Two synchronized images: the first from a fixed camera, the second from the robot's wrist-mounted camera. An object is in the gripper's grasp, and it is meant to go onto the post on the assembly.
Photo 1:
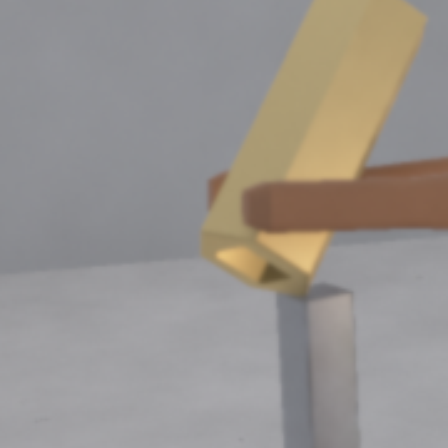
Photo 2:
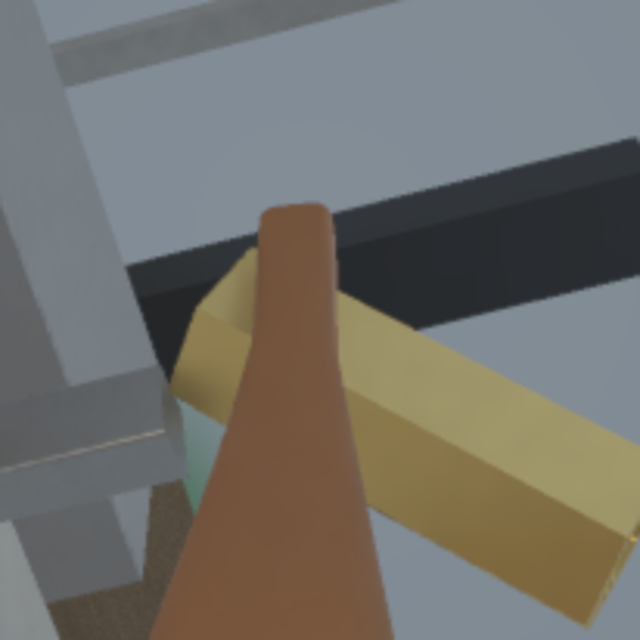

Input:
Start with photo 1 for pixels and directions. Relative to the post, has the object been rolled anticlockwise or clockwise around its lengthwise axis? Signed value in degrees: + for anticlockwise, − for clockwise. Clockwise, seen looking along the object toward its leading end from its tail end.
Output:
-5
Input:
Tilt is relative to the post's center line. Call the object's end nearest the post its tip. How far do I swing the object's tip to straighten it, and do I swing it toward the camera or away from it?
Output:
35°, away from the camera
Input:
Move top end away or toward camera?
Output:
toward
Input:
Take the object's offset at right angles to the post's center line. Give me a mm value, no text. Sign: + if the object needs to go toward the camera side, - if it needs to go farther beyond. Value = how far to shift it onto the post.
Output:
-3.8
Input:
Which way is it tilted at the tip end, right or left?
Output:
left
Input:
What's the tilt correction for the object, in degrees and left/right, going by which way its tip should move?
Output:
26° right
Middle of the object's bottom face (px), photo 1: (252, 265)
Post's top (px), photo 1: (314, 292)
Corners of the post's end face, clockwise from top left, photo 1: (274, 292), (323, 282), (354, 292), (304, 302)
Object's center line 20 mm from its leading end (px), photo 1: (325, 111)
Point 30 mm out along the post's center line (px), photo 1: (302, 23)
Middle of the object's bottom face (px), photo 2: (220, 328)
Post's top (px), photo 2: (173, 420)
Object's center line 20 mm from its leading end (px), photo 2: (451, 452)
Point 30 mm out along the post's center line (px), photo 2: (577, 322)
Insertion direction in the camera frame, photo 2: [-0.97, 0.24, 0.06]
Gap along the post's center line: 4.3 mm
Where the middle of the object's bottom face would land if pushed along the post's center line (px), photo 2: (166, 342)
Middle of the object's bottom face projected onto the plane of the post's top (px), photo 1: (254, 304)
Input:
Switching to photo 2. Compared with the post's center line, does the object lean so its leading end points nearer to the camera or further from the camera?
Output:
Further
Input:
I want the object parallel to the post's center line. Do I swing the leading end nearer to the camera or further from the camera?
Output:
Nearer
